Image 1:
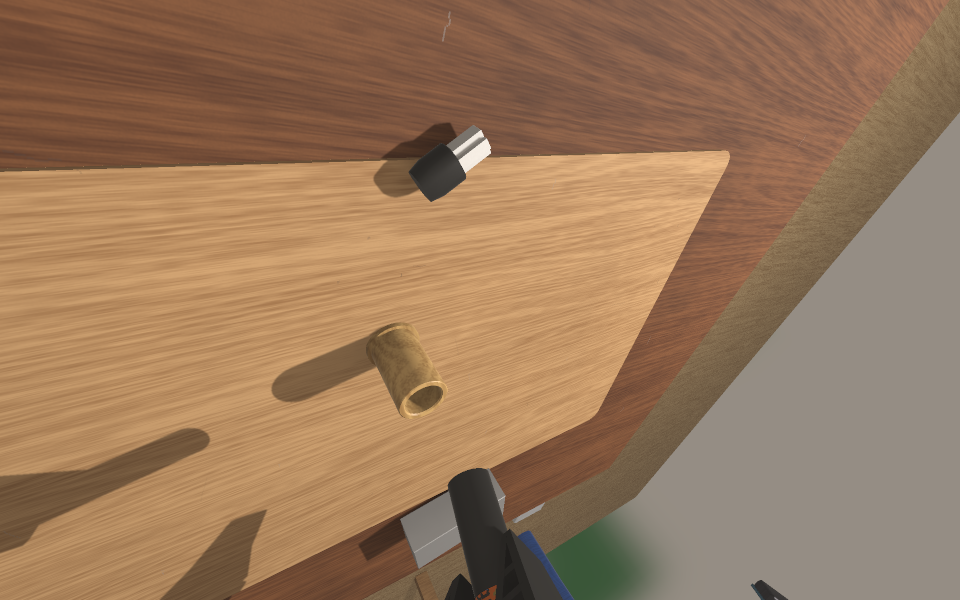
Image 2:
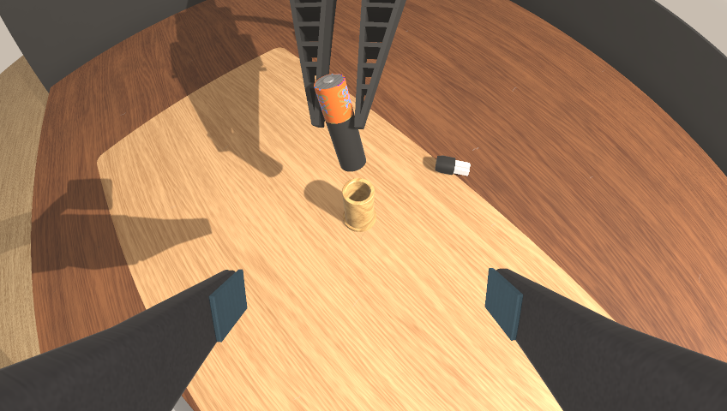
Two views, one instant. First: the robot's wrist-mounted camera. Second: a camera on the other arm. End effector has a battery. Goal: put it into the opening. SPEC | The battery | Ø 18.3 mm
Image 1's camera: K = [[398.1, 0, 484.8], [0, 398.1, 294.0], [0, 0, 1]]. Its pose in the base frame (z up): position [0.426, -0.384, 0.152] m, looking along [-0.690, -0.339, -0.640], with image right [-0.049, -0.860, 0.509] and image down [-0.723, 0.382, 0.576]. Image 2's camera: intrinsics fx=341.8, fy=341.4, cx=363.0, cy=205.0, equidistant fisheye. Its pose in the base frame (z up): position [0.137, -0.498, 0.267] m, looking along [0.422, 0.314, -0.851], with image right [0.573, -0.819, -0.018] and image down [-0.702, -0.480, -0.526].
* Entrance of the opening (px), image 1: (424,400)
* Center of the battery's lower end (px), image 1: (468,478)
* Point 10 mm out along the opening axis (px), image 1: (432,416)
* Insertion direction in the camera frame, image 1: [-0.51, -0.58, 0.64]
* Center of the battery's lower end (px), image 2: (353,162)
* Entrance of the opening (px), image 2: (358,190)
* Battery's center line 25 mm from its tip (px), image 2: (344,134)
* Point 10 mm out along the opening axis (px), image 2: (357,183)
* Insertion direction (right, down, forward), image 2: [0.02, 0.53, 0.85]
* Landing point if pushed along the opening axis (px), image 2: (355,196)
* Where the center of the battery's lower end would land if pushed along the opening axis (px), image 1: (427,405)
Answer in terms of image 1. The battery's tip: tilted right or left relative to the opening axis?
Right
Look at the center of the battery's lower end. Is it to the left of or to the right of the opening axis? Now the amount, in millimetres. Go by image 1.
0.5 mm right
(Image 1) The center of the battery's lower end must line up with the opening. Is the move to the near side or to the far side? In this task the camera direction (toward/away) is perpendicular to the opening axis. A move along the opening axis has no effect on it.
Near side
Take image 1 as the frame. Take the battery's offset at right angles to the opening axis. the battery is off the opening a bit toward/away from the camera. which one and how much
away, 5.3 mm
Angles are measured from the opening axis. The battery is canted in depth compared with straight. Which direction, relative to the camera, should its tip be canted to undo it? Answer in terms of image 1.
Toward the camera
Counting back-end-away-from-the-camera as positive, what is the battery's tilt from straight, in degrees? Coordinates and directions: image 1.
-2 degrees
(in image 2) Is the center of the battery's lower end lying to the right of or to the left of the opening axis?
Left
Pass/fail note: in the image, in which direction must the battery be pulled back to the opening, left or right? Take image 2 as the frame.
Right
